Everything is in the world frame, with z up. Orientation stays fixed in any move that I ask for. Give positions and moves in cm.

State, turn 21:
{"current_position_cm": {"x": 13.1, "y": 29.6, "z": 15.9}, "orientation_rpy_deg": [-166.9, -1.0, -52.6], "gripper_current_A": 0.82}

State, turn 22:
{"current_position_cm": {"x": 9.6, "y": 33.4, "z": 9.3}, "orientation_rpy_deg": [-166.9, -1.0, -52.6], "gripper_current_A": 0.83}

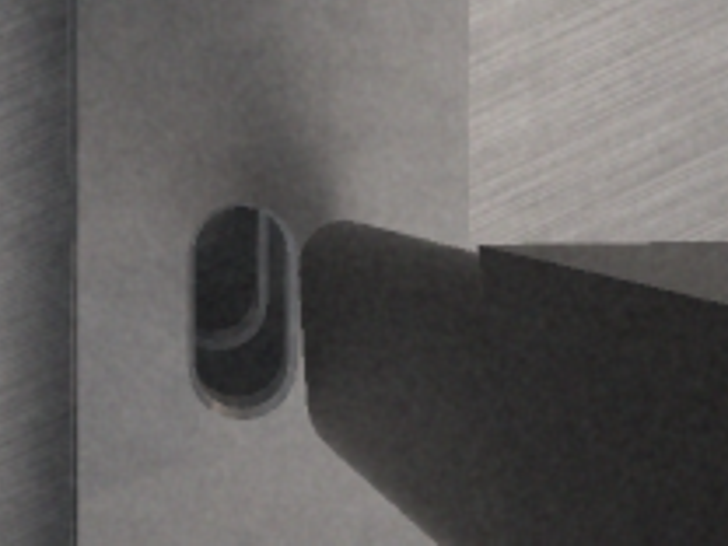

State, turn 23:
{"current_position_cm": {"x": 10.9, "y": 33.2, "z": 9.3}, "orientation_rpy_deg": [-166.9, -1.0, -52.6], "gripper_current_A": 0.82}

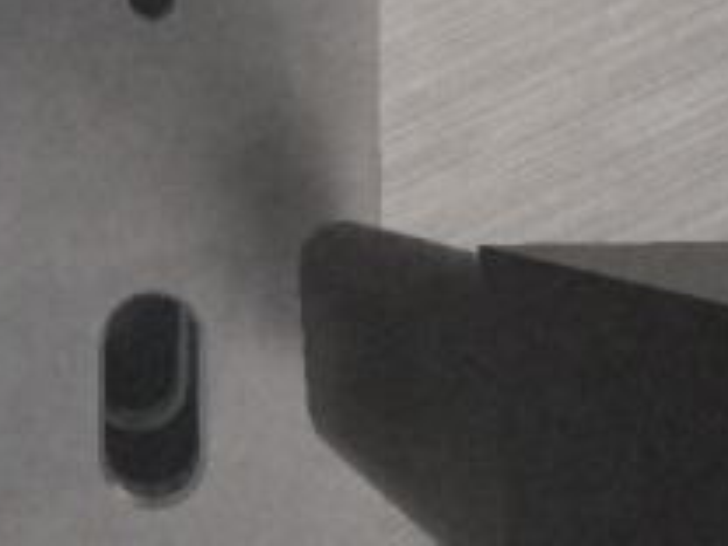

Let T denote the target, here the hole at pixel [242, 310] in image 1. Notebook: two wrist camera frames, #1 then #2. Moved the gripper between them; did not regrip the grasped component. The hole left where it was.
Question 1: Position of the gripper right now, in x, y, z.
{"x": 10.9, "y": 33.2, "z": 9.3}

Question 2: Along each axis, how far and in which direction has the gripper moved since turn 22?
{"x": 1.3, "y": -0.2, "z": 0.0}

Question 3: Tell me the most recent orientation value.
[-166.9, -1.0, -52.6]

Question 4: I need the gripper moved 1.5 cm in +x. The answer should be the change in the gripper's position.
{"x": 1.5, "y": 0.0, "z": 0.0}
